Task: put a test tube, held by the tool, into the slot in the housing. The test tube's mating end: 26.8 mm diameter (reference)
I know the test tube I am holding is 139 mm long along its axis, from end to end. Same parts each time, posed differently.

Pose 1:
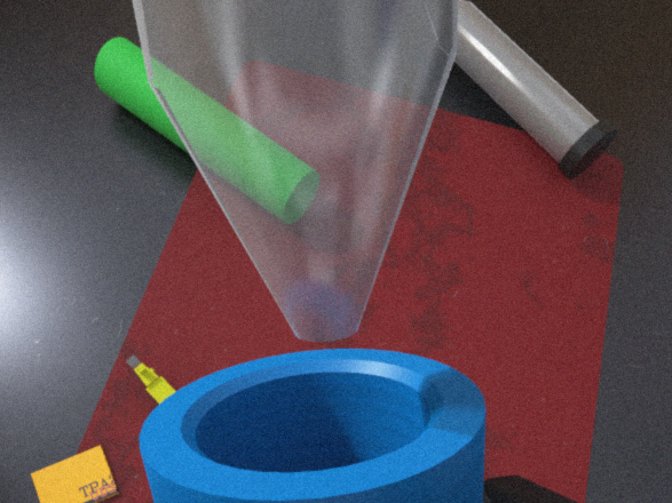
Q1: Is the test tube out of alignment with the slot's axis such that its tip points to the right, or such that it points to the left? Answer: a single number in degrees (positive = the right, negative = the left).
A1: 0

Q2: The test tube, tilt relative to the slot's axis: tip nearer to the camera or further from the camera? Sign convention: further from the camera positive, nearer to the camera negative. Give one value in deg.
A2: +1
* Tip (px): (326, 331)

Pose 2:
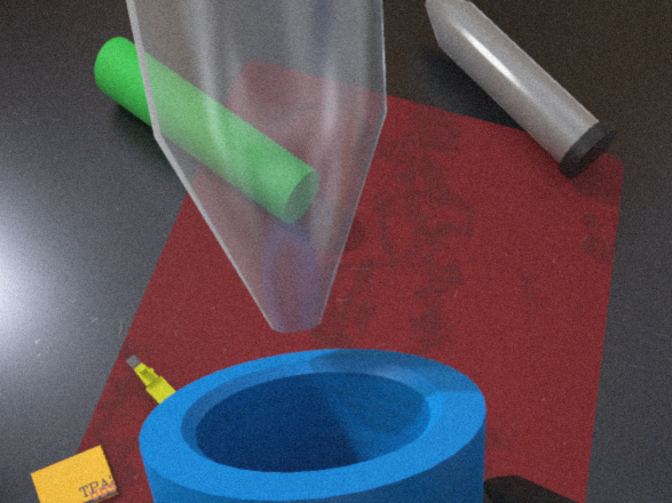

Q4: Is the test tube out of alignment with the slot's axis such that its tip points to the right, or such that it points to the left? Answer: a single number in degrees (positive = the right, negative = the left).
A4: 0

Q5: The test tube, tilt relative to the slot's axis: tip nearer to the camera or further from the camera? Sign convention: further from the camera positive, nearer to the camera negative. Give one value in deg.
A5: +1
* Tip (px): (296, 324)

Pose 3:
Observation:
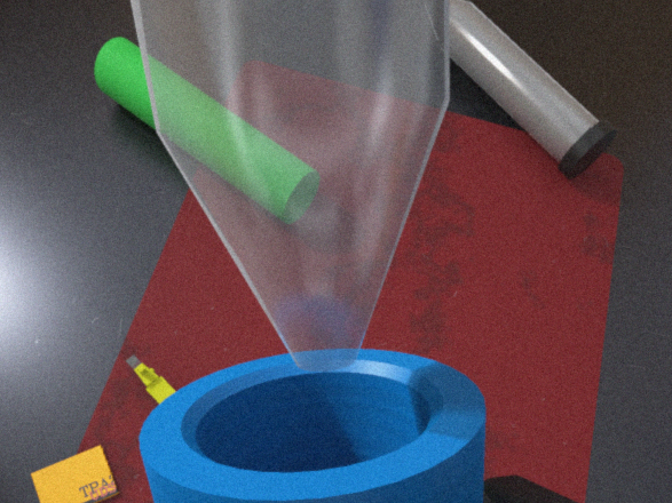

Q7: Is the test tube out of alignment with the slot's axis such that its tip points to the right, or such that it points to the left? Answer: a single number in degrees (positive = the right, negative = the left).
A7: 0

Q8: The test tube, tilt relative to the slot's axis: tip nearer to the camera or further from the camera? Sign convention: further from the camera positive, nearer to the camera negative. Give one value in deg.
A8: 0
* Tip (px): (326, 360)

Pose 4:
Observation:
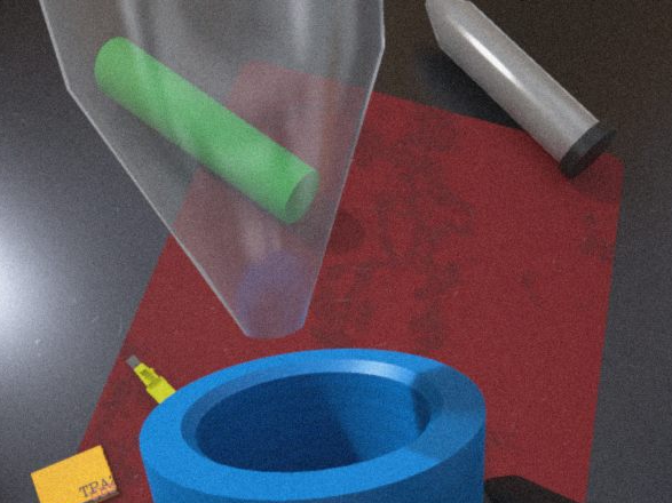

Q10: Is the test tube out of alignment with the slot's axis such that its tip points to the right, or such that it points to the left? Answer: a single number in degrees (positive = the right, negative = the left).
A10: +2

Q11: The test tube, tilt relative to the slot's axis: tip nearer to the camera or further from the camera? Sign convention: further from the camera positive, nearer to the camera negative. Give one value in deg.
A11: +7
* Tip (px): (273, 325)

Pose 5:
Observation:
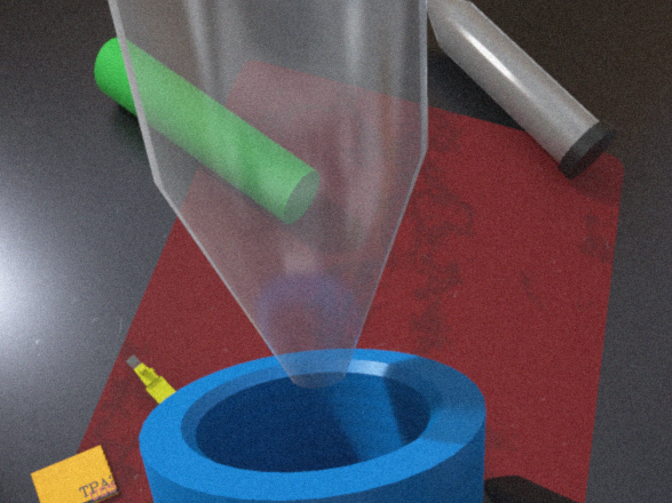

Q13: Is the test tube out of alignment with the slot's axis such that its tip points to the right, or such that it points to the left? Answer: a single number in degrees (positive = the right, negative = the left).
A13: +1

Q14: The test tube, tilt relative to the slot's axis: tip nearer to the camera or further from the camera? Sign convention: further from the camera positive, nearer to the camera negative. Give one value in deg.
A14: +7
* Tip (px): (318, 374)

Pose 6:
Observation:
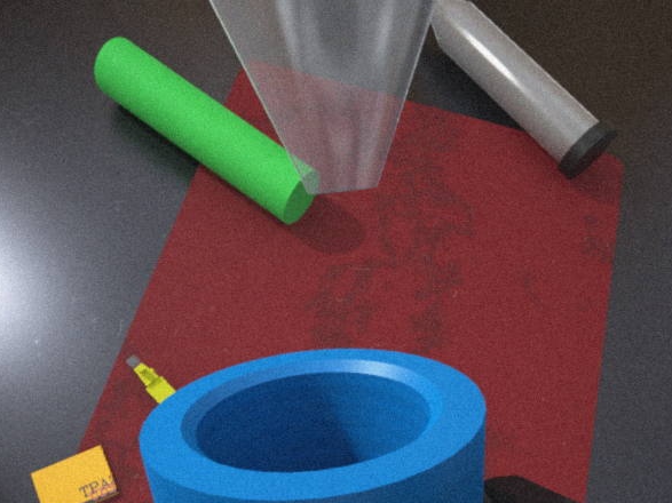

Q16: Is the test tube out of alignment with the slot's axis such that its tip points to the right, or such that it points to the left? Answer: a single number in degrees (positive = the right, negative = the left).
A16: 0

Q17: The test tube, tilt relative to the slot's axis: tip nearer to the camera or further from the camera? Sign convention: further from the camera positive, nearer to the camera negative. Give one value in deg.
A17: -2
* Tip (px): (342, 190)

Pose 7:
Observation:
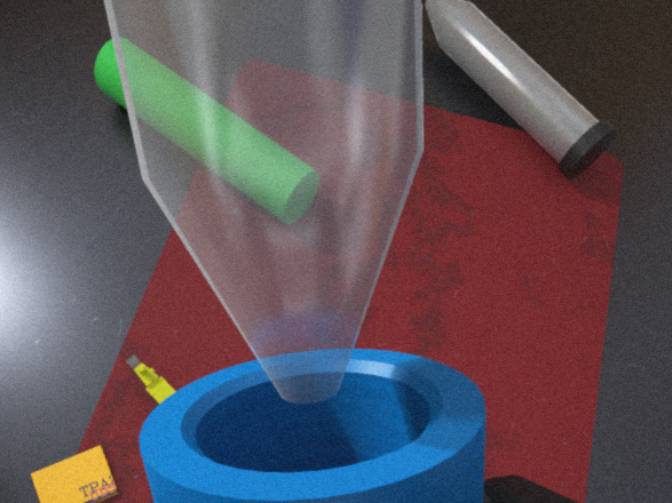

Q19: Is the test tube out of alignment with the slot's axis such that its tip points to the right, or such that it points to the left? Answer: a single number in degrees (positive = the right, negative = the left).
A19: 0

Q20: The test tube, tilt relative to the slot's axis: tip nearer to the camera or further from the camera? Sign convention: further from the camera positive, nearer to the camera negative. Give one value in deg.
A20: 0
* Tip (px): (309, 391)

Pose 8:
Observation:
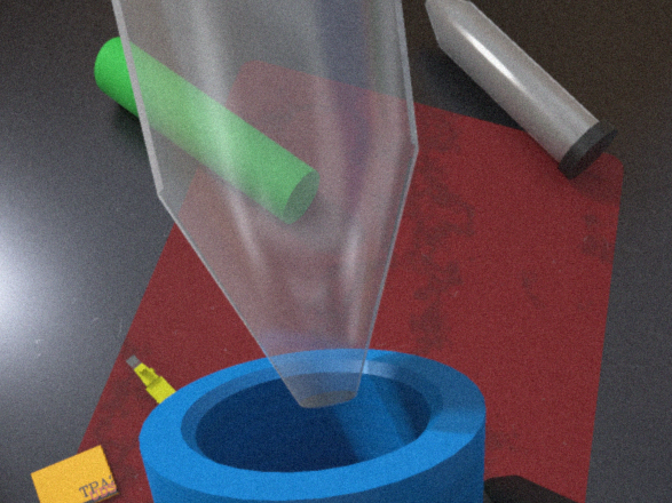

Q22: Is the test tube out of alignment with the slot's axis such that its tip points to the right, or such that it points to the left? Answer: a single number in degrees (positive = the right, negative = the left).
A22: +4

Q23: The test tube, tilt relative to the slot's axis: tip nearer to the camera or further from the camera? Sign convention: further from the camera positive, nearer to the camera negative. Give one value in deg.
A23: -10
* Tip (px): (327, 398)
